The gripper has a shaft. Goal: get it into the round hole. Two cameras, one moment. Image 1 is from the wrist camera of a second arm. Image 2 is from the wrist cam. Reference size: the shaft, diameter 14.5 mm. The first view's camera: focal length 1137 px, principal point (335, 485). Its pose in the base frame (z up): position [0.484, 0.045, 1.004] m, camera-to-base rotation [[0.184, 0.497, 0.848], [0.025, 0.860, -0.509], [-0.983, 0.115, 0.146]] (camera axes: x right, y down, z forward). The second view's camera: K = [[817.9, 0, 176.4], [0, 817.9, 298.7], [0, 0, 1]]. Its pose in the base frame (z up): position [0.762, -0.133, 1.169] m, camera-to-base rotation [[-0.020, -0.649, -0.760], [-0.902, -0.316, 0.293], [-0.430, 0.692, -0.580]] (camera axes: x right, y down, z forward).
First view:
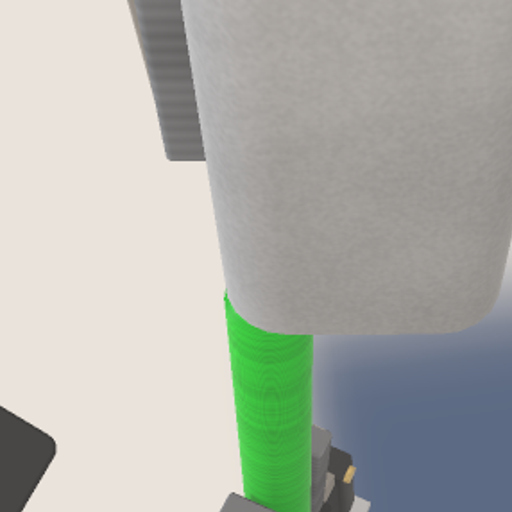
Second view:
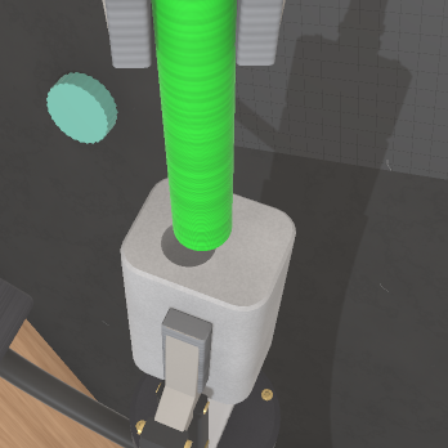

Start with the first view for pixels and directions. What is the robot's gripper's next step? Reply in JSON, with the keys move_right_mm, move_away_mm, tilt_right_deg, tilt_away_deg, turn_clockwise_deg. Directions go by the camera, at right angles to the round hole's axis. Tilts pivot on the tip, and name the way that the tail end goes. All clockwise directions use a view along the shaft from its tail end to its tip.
{"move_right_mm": 10.3, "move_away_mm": -8.7, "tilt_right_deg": 2, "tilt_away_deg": 2, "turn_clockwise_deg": 0}

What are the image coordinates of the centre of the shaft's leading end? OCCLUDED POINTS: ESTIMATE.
(268, 293)

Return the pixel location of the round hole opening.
(335, 227)

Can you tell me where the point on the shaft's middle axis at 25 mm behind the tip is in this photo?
(272, 376)

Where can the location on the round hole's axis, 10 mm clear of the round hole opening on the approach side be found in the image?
(336, 271)

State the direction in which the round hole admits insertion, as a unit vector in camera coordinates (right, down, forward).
[0.00, -0.42, -0.91]

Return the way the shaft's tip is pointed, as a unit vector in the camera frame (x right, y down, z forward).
[0.03, -0.45, -0.89]

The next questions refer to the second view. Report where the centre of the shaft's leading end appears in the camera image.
(202, 228)

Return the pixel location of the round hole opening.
(188, 243)

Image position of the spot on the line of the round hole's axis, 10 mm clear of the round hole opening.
(189, 223)

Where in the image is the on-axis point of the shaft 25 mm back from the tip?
(200, 165)

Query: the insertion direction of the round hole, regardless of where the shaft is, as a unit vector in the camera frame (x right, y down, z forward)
[0.00, 0.48, 0.88]

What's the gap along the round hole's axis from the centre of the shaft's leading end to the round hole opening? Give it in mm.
27.1 mm

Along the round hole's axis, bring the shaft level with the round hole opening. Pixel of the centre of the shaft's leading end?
(200, 283)

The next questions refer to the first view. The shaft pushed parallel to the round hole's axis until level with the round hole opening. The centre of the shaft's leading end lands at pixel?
(257, 180)

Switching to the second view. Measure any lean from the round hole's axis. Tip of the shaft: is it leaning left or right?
Right.

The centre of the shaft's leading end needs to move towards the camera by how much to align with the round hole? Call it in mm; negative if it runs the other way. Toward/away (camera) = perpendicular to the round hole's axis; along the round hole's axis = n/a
-13.0

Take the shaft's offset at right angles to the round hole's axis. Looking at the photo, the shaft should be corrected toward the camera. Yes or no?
No
